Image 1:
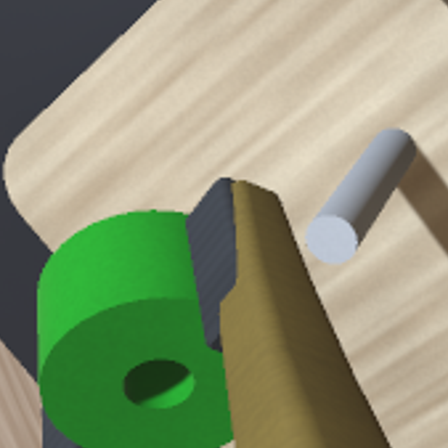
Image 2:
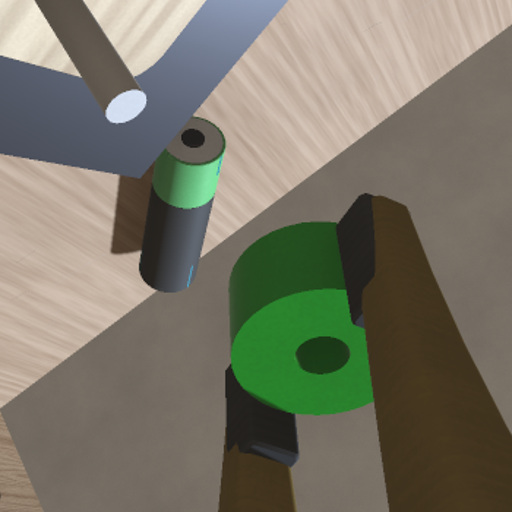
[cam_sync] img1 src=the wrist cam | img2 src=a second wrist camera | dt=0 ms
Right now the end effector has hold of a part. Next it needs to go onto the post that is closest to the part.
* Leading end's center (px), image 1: (147, 293)
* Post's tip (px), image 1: (331, 239)
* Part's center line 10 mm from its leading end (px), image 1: (154, 353)
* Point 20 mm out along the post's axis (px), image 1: (292, 295)
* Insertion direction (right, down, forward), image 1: [0.45, -0.31, 0.84]
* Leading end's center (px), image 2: (313, 285)
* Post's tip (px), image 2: (126, 106)
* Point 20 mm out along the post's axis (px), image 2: (180, 190)
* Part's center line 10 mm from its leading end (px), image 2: (319, 331)
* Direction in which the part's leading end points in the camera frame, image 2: [-0.02, -0.60, 0.80]
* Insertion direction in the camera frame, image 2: [-0.48, -0.71, 0.52]
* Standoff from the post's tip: 42 mm
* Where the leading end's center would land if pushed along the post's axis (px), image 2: (191, 108)
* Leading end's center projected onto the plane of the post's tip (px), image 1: (252, 179)
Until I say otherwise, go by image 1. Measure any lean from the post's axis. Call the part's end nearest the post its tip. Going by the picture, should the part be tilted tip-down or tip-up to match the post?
tip-down
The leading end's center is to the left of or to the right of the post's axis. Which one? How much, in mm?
Left, 12 mm
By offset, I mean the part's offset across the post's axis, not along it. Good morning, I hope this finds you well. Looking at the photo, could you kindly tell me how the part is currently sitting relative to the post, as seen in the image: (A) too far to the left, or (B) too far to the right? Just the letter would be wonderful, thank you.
A
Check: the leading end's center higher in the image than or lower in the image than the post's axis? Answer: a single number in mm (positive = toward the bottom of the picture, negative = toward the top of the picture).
-7
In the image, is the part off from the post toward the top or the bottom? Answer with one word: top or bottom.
top
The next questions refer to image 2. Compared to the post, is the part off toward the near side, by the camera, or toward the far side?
Toward the far side, 11 mm.
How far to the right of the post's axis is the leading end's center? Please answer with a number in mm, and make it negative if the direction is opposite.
9
